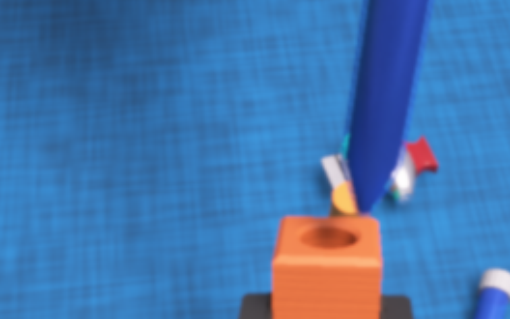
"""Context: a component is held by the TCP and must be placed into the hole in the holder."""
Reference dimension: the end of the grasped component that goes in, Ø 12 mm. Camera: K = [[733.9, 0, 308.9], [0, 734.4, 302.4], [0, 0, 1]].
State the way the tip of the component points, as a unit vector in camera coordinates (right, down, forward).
[-0.11, 0.84, 0.53]
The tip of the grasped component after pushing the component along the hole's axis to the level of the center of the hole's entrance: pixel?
(360, 255)
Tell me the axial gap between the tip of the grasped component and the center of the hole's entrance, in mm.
9.1 mm
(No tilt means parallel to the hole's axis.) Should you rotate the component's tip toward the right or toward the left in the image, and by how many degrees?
Toward the right, 6°
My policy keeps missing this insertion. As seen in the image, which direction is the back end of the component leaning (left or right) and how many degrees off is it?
Right, 6 degrees
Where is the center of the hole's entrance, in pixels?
(328, 234)
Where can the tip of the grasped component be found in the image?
(362, 214)
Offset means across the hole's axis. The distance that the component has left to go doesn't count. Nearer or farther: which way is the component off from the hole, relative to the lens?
Nearer
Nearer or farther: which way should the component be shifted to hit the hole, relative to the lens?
Farther
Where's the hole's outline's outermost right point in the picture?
(357, 235)
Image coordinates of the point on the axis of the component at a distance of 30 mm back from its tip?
(387, 63)
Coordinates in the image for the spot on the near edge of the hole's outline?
(327, 247)
